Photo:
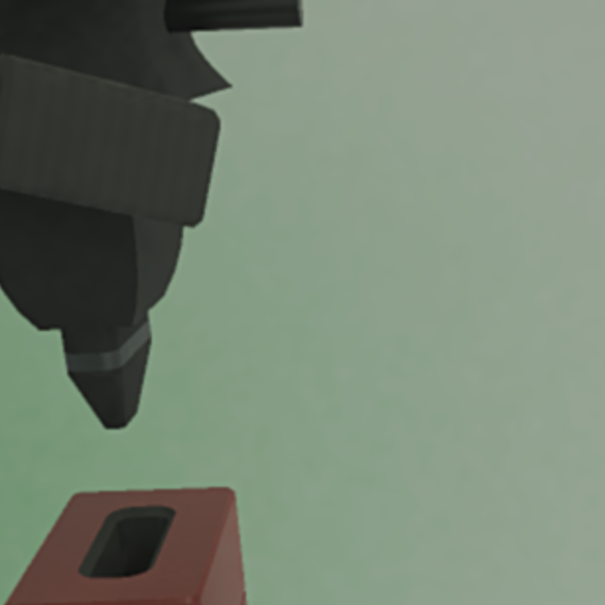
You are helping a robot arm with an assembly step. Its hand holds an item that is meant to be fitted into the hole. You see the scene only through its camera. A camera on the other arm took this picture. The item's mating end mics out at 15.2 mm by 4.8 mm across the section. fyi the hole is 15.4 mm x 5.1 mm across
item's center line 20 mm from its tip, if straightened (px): (90, 200)
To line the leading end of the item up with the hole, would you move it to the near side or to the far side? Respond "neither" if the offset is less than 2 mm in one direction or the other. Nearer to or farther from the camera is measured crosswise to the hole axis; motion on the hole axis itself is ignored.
near side
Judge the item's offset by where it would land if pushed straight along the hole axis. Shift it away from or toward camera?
Toward
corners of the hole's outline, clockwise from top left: (118, 510), (170, 508), (141, 573), (83, 575)
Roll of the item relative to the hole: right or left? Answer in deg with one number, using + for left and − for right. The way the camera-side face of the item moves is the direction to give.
1
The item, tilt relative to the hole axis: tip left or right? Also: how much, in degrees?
1° right
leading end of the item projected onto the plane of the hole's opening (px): (136, 527)
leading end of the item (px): (121, 420)
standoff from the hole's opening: 11 mm
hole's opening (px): (129, 540)
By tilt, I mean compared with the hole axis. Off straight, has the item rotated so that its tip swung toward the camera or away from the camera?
Toward the camera
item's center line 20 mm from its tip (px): (88, 198)
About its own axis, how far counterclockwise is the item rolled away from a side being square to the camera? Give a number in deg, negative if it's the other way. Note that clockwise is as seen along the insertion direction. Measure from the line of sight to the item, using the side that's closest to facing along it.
-15
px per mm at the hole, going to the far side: 4.0
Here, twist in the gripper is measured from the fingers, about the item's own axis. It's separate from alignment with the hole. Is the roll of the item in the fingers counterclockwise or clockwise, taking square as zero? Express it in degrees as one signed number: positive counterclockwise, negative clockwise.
-23
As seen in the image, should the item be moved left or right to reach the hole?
Left
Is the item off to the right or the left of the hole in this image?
The right
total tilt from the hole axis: 3°
